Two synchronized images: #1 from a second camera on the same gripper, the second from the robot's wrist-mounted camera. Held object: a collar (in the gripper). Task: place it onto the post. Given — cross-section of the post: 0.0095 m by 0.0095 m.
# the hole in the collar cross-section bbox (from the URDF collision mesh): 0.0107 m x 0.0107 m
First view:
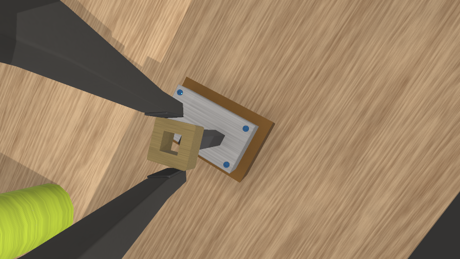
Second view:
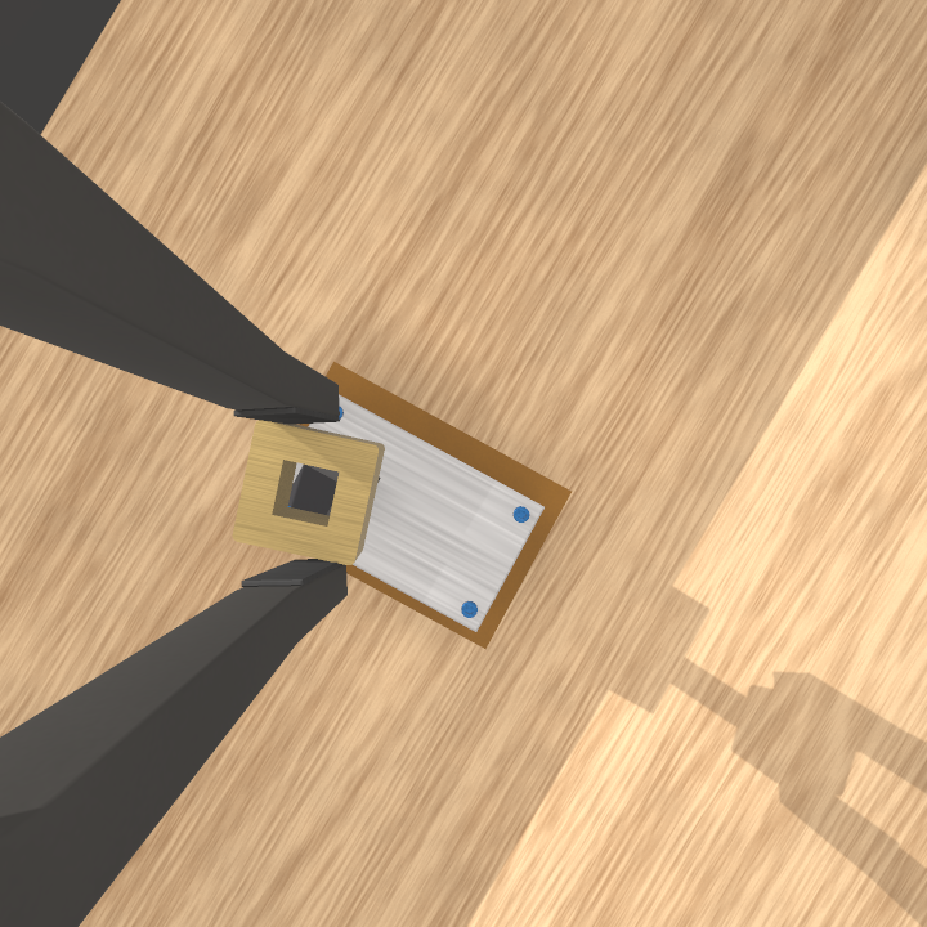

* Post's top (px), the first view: (187, 140)
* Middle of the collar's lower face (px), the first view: (181, 143)
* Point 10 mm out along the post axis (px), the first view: (179, 140)
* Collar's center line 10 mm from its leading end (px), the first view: (171, 143)
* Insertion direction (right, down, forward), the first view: [0.25, 0.00, 0.97]
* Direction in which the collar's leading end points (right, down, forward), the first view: [0.28, 0.05, 0.96]
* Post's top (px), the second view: (312, 493)
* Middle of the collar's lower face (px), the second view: (318, 487)
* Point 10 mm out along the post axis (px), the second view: (299, 496)
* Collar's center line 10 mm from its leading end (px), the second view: (307, 492)
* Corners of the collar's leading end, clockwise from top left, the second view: (273, 419), (386, 444), (362, 554), (250, 530)
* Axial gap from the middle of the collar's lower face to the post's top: 3.9 mm
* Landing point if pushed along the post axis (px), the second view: (322, 486)
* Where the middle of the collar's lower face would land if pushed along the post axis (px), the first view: (184, 142)

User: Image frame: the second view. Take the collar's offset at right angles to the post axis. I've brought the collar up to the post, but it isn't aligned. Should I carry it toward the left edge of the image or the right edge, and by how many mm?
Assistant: The left edge, 2.2 mm

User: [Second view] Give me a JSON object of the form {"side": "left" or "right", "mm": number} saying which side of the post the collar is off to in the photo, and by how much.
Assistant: {"side": "right", "mm": 2.2}

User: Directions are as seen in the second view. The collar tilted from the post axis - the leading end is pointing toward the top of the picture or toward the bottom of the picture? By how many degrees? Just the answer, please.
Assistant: Up, 3 degrees

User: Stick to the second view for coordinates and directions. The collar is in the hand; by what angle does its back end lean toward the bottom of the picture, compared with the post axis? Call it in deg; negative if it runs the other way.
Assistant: +3

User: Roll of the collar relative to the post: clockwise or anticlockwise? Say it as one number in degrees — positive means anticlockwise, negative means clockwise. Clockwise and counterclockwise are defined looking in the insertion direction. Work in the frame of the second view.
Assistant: +16

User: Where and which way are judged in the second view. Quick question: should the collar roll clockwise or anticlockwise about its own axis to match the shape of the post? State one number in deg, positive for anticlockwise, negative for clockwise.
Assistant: -16

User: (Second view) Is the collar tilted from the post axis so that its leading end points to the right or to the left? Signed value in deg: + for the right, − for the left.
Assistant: -2

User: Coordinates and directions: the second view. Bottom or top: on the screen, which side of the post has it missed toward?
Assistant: top

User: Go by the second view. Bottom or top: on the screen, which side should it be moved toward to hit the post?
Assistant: bottom

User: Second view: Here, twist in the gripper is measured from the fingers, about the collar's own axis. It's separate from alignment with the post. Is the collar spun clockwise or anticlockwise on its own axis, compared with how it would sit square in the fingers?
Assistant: Clockwise
